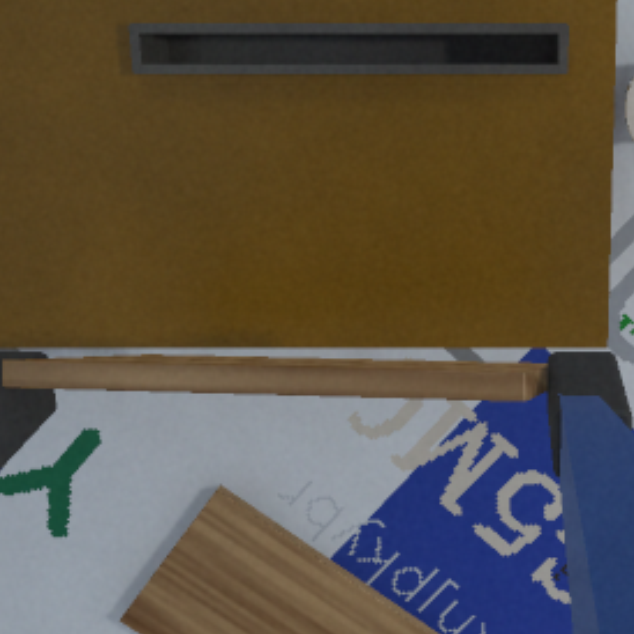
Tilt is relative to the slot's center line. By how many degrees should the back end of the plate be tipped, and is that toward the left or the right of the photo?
9°, toward the right.
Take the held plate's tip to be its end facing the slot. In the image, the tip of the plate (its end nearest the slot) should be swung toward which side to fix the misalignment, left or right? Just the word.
left
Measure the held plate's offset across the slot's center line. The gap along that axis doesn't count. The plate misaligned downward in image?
Yes
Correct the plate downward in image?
No
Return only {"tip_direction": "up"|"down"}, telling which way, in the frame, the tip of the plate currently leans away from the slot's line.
{"tip_direction": "down"}
